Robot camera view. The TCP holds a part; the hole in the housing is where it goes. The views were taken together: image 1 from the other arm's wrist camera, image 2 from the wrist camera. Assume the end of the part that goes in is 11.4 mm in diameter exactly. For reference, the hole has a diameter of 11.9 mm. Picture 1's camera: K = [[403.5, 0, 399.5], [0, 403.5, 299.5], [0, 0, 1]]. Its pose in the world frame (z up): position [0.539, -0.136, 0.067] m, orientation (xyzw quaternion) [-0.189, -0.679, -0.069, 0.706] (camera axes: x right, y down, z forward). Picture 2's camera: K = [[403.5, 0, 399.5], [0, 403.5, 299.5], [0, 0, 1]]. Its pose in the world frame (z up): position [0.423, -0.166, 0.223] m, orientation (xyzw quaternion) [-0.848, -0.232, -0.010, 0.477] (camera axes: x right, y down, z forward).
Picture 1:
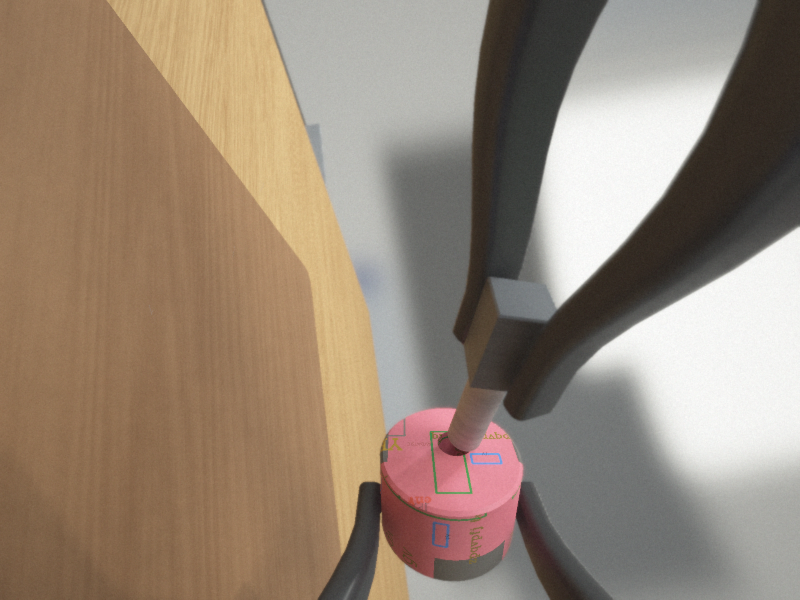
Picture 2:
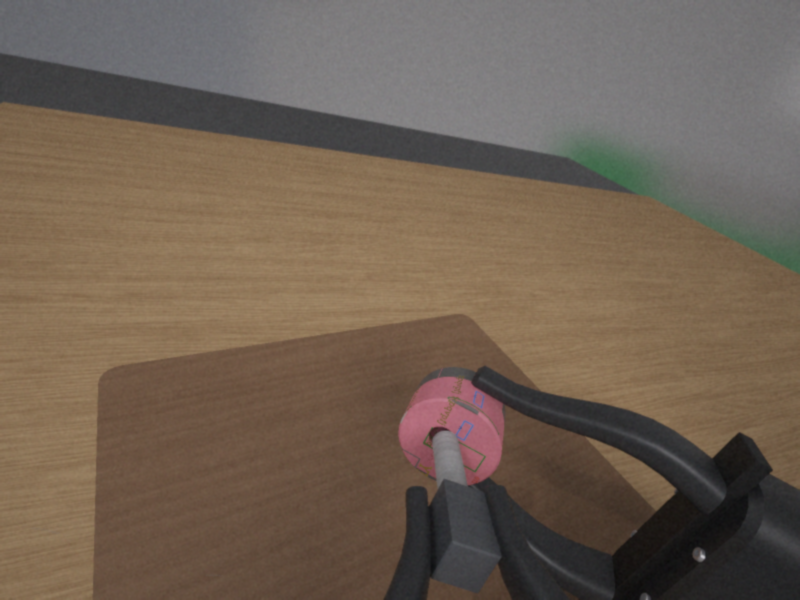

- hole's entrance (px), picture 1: x=454, y=443
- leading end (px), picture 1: x=464, y=435
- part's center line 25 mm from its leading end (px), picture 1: x=485, y=388
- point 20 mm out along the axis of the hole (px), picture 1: x=458, y=395
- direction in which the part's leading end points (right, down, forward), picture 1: [-0.15, 0.77, 0.62]
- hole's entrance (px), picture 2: x=441, y=437
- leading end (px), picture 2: x=445, y=441
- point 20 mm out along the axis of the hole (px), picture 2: x=431, y=468
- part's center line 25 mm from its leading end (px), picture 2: x=452, y=483
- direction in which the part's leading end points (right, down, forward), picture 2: [0.00, -0.30, 0.95]
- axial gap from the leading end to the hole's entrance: 4.8 mm
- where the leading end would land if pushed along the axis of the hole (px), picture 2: x=447, y=435
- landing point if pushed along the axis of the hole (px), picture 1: x=463, y=446
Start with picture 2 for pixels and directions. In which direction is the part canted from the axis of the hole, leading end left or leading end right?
left
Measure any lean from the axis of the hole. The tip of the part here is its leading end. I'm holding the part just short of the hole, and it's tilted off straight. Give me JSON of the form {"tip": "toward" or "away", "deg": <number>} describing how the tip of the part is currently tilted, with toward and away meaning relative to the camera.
{"tip": "away", "deg": 6}
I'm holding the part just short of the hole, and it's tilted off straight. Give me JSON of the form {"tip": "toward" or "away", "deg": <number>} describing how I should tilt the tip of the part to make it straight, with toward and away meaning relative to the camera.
{"tip": "toward", "deg": 6}
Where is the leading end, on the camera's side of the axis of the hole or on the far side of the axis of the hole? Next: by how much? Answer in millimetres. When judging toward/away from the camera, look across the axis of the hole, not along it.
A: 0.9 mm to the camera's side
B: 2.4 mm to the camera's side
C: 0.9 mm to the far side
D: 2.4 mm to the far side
B
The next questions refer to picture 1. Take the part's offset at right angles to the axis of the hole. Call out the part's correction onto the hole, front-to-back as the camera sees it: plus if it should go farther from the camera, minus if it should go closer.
+1.2 mm
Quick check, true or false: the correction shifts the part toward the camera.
False
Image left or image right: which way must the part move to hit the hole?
Image left
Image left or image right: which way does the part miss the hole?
Image right
